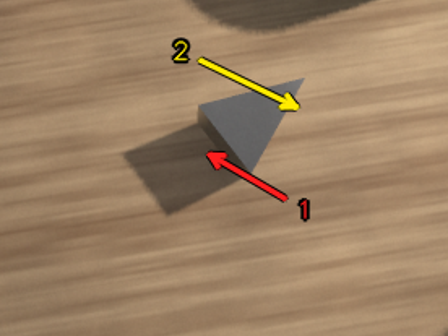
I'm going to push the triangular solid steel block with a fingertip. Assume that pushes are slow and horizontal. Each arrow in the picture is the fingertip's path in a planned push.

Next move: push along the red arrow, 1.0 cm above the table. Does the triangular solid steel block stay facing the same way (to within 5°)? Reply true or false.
false

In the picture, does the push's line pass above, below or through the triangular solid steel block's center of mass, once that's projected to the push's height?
Below it

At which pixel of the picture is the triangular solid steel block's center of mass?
(246, 126)

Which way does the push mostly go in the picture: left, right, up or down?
left
